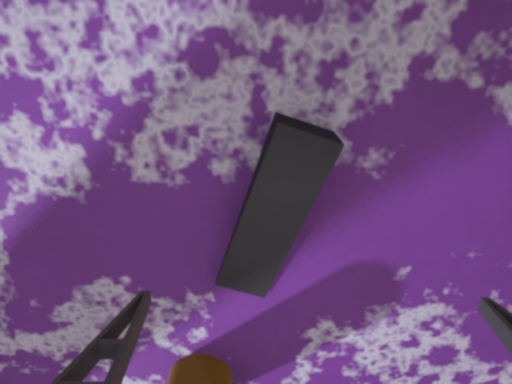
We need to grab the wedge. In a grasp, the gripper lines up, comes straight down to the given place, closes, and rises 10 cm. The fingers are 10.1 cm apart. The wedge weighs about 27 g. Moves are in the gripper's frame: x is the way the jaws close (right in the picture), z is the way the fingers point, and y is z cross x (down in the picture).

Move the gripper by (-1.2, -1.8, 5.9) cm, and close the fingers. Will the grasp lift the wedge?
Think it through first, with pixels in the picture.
Open fingertips: (154, 171) and (386, 177)
Their height above the table: 0.8 cm
Way in: clear.
The fingers overlap it by 1.0 cm from their tips.
Width at the pads: 2.9 cm
Once gripped, the pads press on it about 10° from head-on.
Weight: about 27 g
Center of mass: (278, 198), 1.3 cm horizontally from the middle of where it's gripped
The pads can hold that.
Answer: Yes.
